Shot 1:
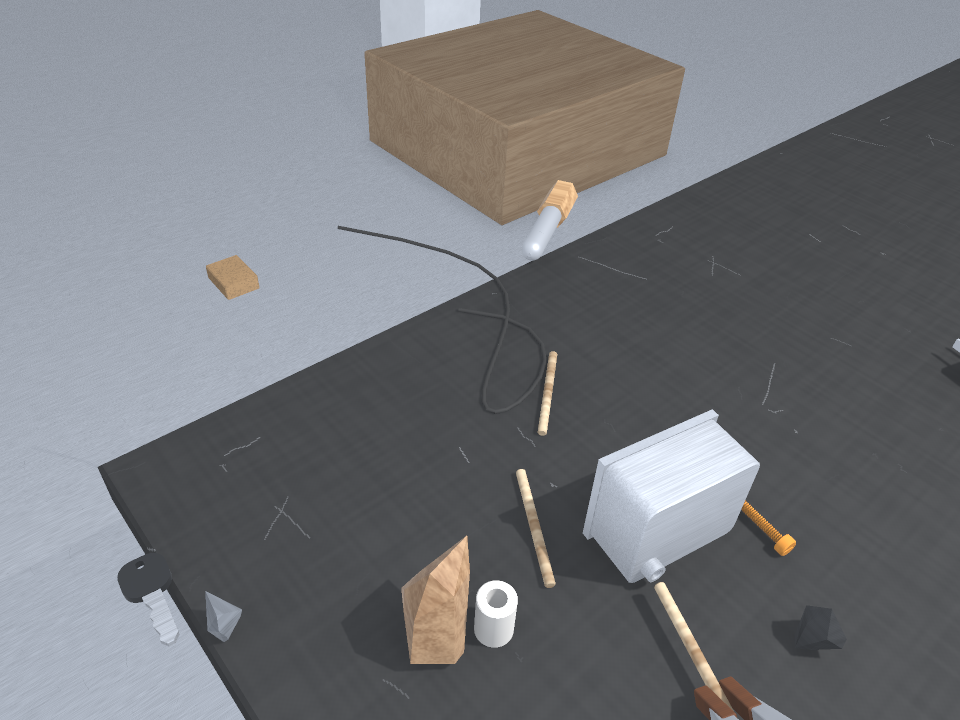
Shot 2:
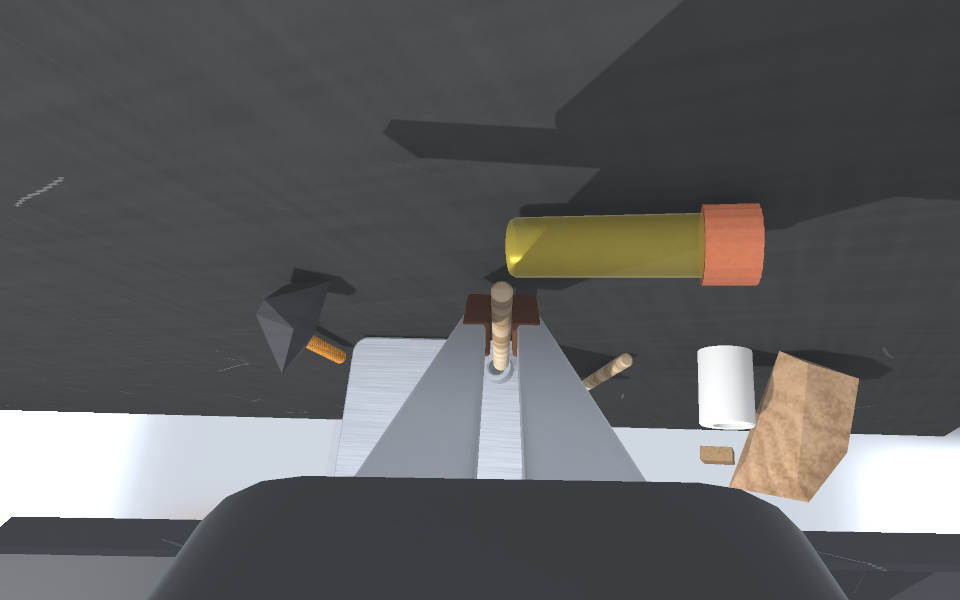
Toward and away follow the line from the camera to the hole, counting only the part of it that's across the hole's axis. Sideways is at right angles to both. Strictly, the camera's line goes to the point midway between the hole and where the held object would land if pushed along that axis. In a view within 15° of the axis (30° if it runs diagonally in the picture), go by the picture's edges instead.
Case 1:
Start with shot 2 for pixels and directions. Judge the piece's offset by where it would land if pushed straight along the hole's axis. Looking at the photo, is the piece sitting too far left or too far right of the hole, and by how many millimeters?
Too far right, 2.4 mm
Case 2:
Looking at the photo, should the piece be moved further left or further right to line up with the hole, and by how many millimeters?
Further left, 2.4 mm
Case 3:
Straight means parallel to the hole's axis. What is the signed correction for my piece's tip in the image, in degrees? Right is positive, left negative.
11.7°
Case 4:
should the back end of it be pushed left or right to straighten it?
left
